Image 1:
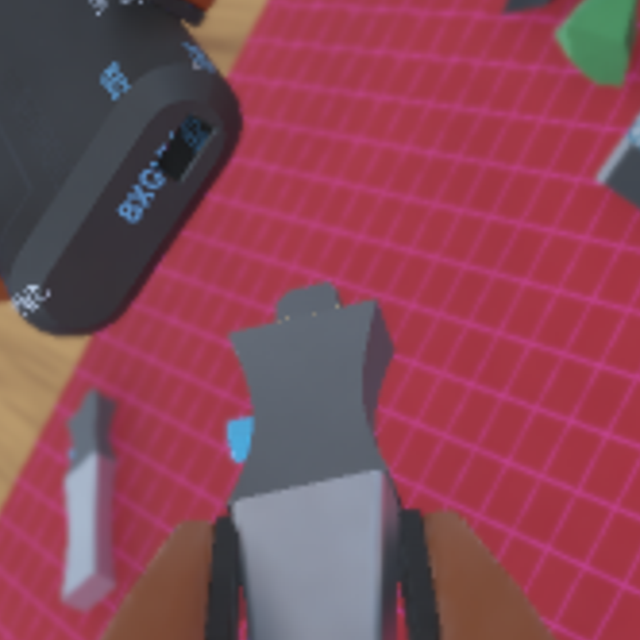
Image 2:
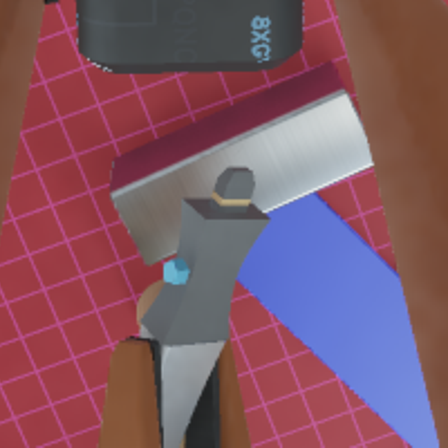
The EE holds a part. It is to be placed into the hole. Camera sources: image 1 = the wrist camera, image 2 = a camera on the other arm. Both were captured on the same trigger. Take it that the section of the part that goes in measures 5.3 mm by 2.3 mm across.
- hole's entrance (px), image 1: (184, 149)
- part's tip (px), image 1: (309, 292)
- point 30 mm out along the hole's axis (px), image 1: (292, 308)
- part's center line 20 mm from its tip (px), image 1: (316, 464)
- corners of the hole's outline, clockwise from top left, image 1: (190, 115), (215, 129), (179, 182), (154, 169)
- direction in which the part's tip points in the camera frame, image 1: [-0.04, -0.72, 0.69]
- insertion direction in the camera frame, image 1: [-0.34, -0.55, 0.77]
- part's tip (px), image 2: (241, 169)
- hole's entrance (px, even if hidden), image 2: (249, 57)
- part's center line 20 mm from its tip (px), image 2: (196, 297)
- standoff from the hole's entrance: 19.7 mm
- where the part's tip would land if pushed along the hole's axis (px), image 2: (239, 37)
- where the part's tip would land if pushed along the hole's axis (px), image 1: (239, 191)
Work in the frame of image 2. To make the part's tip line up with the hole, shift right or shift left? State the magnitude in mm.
right, 1.3 mm
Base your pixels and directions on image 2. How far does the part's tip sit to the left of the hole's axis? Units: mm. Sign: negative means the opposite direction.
1.3
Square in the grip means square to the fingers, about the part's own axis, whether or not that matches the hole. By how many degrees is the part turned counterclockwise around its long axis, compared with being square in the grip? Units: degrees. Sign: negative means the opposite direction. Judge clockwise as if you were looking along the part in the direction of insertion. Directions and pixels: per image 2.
14.5
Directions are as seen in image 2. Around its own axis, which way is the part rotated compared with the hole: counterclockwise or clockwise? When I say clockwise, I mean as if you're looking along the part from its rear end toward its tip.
clockwise
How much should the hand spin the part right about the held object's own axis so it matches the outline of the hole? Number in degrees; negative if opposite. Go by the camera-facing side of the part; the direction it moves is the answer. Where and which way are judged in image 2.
-34.9
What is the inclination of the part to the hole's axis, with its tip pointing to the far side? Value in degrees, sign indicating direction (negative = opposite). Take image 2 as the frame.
8.4
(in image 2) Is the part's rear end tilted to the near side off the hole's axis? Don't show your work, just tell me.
yes
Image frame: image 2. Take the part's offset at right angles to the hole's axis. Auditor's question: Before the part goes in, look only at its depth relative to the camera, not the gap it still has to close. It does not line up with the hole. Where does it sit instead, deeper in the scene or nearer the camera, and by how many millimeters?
Deeper in the scene, 6.9 mm
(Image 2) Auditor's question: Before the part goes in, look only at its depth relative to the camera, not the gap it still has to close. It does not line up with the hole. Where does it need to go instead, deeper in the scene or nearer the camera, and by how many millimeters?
Nearer the camera, 6.9 mm
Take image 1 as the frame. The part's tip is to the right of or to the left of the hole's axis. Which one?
right
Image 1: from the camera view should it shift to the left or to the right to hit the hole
to the left
